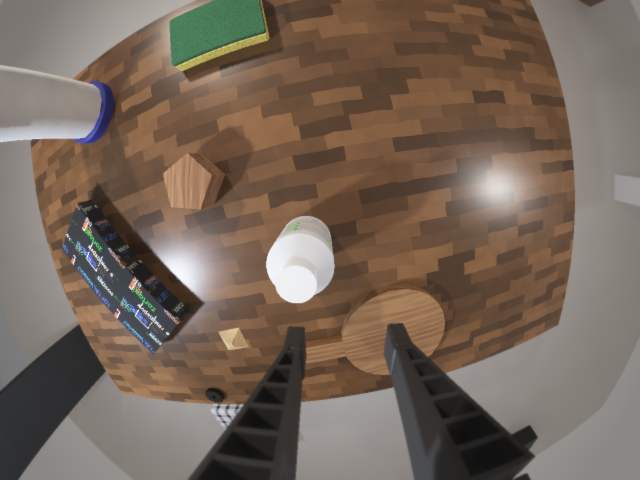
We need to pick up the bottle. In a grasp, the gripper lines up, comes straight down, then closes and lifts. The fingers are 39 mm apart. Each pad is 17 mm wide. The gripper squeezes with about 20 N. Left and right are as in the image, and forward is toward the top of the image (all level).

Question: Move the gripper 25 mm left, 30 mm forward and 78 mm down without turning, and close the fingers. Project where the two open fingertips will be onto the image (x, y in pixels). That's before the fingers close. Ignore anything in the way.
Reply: (276, 240) and (330, 239)

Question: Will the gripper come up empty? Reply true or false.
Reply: true
